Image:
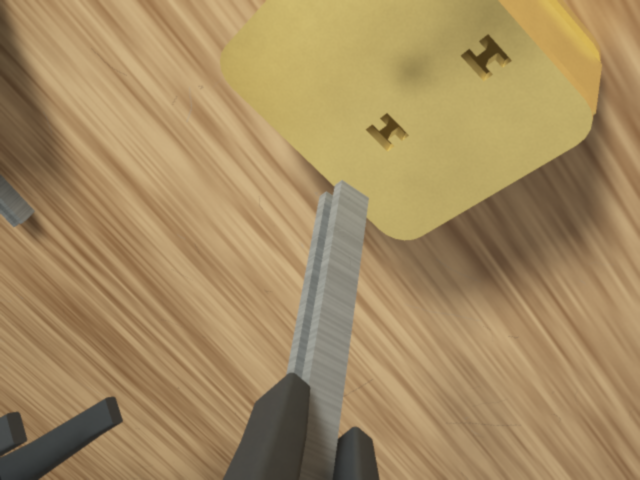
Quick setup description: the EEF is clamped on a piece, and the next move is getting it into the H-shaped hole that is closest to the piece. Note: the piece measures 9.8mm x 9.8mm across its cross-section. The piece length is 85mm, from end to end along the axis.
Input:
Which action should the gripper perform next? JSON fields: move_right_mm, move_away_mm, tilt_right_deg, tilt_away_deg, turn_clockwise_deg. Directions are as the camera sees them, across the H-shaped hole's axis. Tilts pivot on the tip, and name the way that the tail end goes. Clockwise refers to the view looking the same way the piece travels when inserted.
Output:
{"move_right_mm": 2.5, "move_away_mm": 0.9, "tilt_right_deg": -14, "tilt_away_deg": -5, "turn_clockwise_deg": 0}
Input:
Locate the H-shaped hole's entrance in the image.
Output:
(387,132)
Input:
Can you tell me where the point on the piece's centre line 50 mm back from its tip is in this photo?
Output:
(319,353)
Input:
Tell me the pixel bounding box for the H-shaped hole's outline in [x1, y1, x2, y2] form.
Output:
[367, 113, 406, 151]
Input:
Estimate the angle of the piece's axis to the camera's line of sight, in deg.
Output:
48°
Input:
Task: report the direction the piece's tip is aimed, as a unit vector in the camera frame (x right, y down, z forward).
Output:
[0.14, -0.77, 0.62]
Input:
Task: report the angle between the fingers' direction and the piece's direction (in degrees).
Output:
30°
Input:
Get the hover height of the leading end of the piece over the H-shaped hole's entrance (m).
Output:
0.0378 m
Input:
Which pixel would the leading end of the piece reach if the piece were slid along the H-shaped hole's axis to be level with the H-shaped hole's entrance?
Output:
(381,126)
